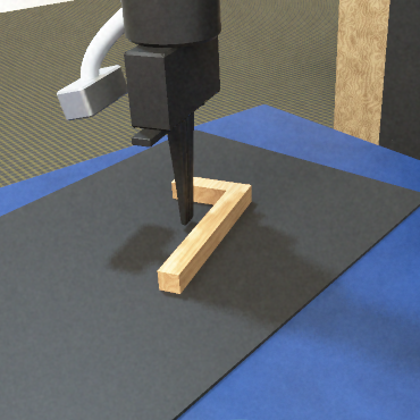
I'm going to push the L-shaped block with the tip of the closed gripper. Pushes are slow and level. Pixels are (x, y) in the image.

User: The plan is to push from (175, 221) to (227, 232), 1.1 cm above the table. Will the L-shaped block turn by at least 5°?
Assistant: Yes.
